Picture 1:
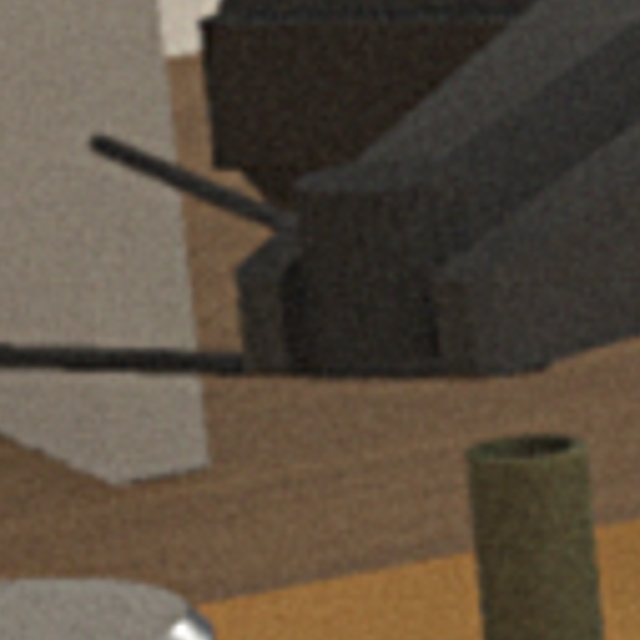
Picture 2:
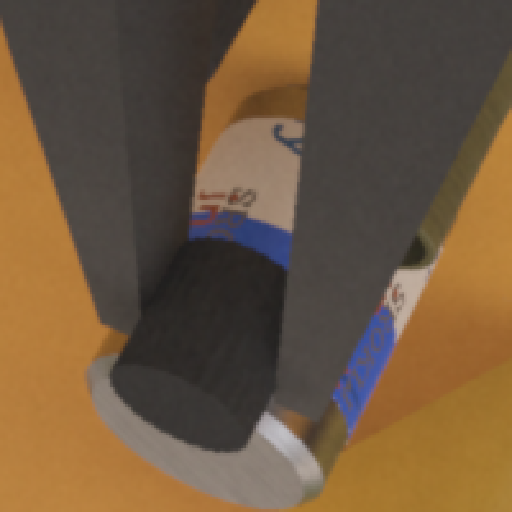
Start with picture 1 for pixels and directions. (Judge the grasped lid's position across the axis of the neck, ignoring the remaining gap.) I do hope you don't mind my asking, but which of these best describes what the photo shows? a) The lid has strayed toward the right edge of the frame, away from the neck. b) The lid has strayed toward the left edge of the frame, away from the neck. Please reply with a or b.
b

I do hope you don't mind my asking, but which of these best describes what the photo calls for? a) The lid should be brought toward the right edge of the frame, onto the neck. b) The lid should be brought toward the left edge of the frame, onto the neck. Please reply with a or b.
a

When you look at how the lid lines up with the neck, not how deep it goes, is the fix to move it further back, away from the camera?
No

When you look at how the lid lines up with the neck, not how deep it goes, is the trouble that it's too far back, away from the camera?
Yes

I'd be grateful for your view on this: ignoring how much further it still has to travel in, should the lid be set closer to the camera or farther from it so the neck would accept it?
closer
